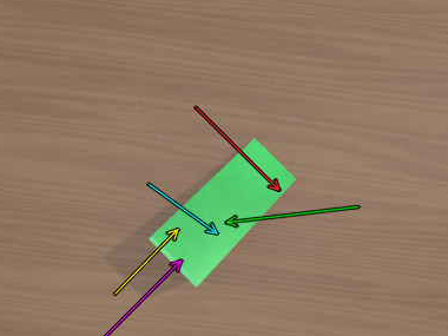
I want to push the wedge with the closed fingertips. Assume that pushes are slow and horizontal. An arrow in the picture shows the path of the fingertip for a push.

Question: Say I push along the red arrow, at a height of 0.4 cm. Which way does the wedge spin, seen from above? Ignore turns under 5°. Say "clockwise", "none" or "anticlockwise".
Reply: clockwise
